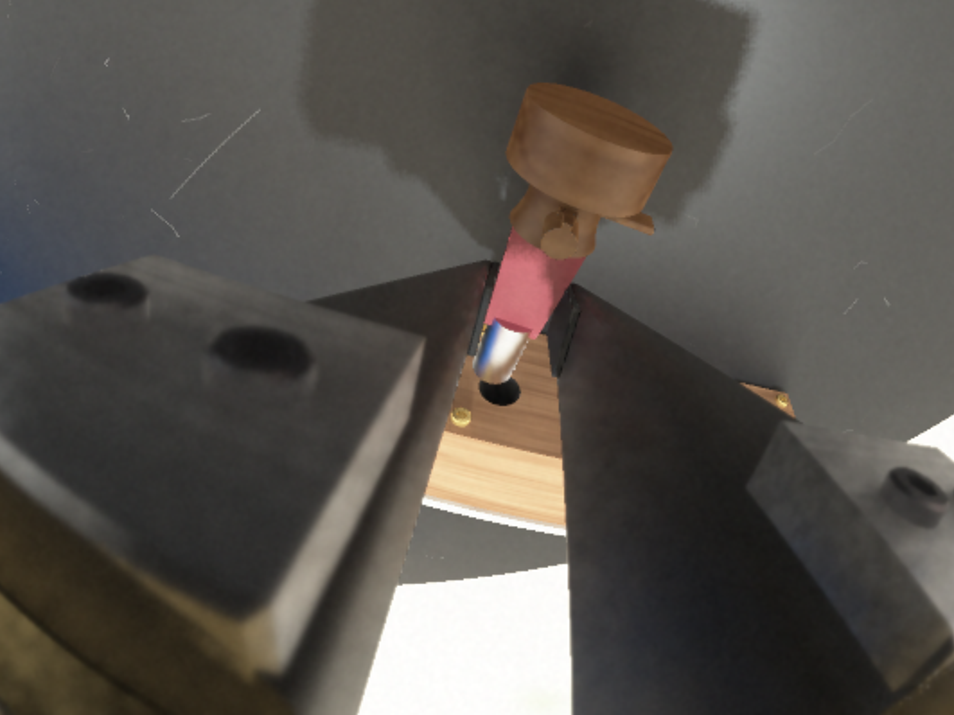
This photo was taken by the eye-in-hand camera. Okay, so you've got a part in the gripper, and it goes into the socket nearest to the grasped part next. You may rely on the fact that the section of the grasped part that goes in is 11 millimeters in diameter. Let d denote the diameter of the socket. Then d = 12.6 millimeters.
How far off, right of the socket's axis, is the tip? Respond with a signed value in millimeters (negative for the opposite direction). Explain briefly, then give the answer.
Tip at (491, 368), socket at (499, 388)
Gap along the axis ≈ 11.6 mm
Pushed straight in, it lands at (483, 394)
Its miss has a component of 13.6 px left
Scale that way ≈ 3.45 px/mm
Offset = 13.6 / 3.45 = 3.9 mm
=> -3.9
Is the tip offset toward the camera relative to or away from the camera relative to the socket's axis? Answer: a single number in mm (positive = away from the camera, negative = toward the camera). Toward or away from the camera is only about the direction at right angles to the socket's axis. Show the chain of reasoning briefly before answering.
Tip at (491, 368), socket at (499, 388)
Gap along the axis ≈ 11.6 mm
Pushed straight in, it lands at (483, 394)
Its miss has a component of 10.4 px toward the camera
Scale that way ≈ 2.61 px/mm
Offset = 10.4 / 2.61 = 4.0 mm
=> -4.0
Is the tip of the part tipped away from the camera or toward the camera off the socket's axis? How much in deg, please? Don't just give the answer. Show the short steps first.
Tip at (491, 368)
50 mm back along its center line: (559, 215)
If it were straight, that would be at (539, 206)
The difference has a component of 1.9 px toward the camera
At about 2.18 px/mm, that's 1.9 / 2.18 = 0.9 mm
Its rear end leans asin(0.9 / 50) = 1° that way, so its tip points away from the camera
=> away, 1°
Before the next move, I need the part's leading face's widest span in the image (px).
39 px
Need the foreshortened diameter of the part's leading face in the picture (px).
28 px
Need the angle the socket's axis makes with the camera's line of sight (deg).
41°
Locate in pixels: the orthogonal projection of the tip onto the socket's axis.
(508, 362)
